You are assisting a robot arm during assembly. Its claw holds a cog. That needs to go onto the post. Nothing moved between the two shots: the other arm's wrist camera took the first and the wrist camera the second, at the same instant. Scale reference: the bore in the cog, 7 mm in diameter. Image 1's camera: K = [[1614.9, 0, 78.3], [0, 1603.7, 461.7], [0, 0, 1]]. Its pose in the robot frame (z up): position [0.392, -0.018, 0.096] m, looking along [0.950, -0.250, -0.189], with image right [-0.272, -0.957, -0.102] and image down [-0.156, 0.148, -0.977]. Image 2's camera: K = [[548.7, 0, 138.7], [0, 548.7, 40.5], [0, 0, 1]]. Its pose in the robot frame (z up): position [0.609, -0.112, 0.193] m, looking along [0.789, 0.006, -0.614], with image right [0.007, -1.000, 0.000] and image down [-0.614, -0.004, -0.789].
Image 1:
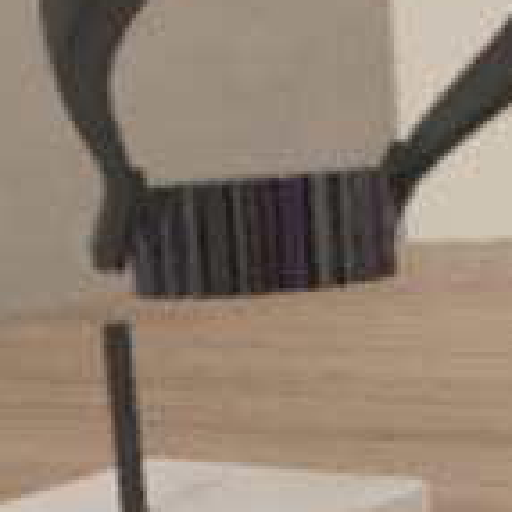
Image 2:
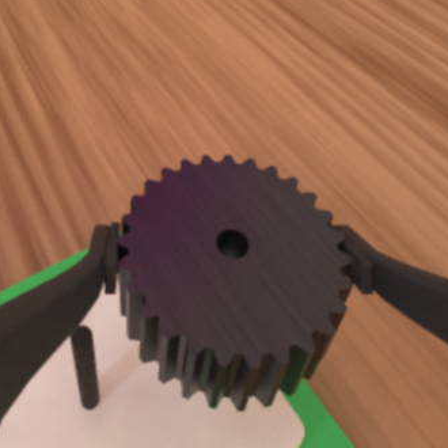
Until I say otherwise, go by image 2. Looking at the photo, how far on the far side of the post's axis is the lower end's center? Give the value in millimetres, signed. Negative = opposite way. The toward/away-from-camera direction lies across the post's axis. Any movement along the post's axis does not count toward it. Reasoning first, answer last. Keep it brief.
Image 2: lower end at x=222, y=291, post at x=81, y=336
Image 1: lower end at x=264, y=284, post at x=115, y=323
Let g be the gap along the axis, d the offset away from image 2's camera, and s the offset to the right in image 2
s ≈ 31.9 mm
In image 2 it looks 2.4 mm out along the axis: 0.41 g + 0.88 d - 0.25 s = 2.4
In image 1 it looks 4.6 mm out along the axis: 0.99 g + 0.1 d + 0.03 s = 4.6
Solving: g = 2.6 mm, d = 10.6 mm
Answer: 10.6

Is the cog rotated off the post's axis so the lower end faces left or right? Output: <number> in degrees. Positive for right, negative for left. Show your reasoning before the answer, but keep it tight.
Lower end at x=222, y=291
10 mm back along its center line: x=227, y=268
If it were straight, that would be at x=227, y=269
The difference has a component of 0.5 px right
At about 4.54 px/mm, that's 0.5 / 4.54 = 0.1 mm
Its tail end leans asin(0.1 / 10) = 1° that way, so its lower end points left
Answer: -1

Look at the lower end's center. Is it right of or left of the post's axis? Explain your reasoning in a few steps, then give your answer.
Lower end at x=222, y=291, post at x=81, y=336
Gap along the axis ≈ 2.7 mm
Pushed straight on, it lands at x=221, y=297
Its miss has a component of 138.9 px right
Scale that way ≈ 4.36 px/mm
Offset = 138.9 / 4.36 = 31.9 mm
Answer: Right
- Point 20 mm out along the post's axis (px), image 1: x=104, y=210
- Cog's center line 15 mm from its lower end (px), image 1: x=259, y=203
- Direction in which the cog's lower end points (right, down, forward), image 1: [0.09, 0.98, 0.19]
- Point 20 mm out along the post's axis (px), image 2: x=75, y=291
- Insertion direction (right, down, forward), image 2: [0.00, 0.79, 0.61]
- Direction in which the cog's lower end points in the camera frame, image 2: [-0.01, 0.79, 0.61]
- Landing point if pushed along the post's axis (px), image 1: x=266, y=298
